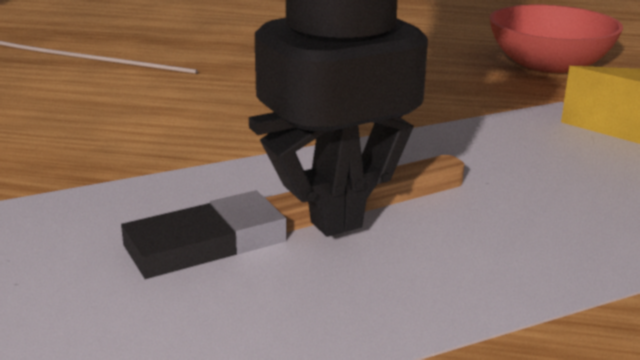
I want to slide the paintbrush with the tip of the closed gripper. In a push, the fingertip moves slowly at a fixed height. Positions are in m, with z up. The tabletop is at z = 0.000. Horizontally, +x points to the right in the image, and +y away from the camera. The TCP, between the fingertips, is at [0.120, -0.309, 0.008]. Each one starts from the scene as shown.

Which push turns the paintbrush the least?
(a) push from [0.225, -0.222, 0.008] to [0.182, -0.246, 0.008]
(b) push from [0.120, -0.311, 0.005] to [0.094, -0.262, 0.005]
(a)
